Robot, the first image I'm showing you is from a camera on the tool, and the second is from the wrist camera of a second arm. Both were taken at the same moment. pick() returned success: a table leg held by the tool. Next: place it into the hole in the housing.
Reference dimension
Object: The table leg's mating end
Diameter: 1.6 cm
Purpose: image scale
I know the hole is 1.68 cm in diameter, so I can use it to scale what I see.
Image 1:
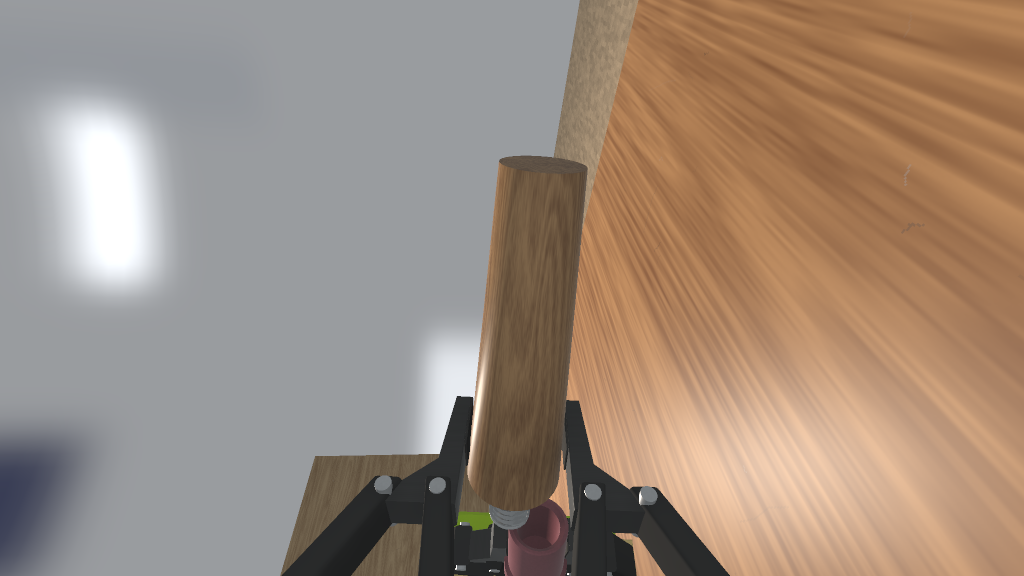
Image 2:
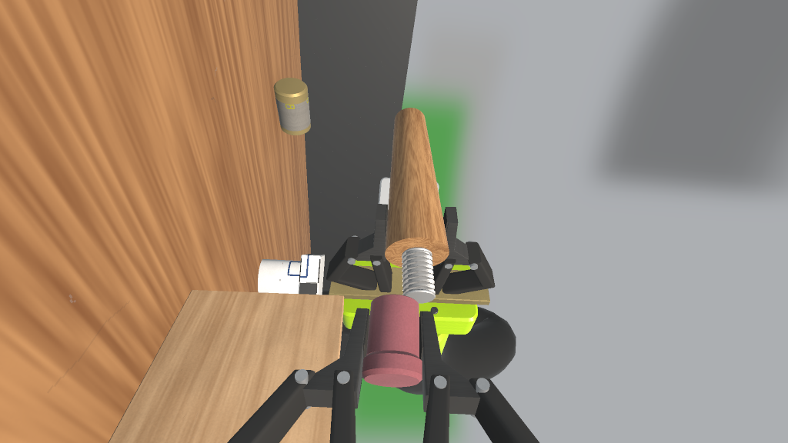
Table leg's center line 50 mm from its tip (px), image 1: (518, 412)
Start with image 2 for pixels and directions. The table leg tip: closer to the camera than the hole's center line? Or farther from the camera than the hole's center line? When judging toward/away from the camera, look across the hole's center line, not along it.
Closer
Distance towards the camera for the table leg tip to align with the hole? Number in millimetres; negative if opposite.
-2
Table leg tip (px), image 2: (419, 297)
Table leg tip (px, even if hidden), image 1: (509, 511)
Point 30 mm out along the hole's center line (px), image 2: (397, 251)
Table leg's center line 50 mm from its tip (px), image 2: (414, 212)
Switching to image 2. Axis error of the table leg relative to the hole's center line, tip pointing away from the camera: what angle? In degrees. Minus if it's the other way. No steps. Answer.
4
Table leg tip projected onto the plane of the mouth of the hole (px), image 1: (509, 515)
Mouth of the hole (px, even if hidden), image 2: (395, 304)
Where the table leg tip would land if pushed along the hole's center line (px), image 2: (419, 303)
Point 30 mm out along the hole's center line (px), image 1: (542, 473)
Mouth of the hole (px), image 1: (538, 523)
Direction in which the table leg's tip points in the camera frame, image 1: [-0.07, 0.89, 0.45]
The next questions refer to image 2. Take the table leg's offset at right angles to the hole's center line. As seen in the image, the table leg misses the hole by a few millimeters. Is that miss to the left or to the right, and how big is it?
To the right, 11 mm
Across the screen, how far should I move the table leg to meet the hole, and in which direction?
11 mm to the left
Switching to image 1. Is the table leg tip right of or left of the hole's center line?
Left
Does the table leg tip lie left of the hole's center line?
Yes
